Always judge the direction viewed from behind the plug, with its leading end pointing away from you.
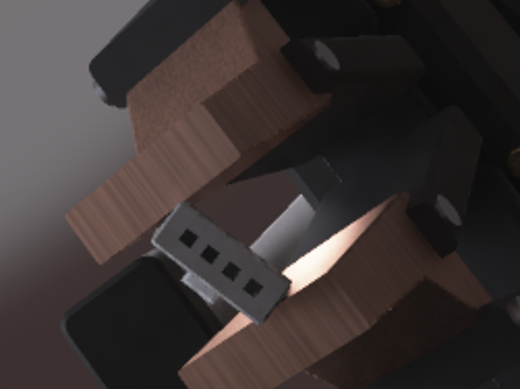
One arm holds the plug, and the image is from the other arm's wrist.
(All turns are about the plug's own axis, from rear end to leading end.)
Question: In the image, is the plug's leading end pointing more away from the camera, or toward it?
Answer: toward

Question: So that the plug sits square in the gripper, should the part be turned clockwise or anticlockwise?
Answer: anticlockwise

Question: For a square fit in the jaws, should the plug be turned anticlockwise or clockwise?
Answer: anticlockwise
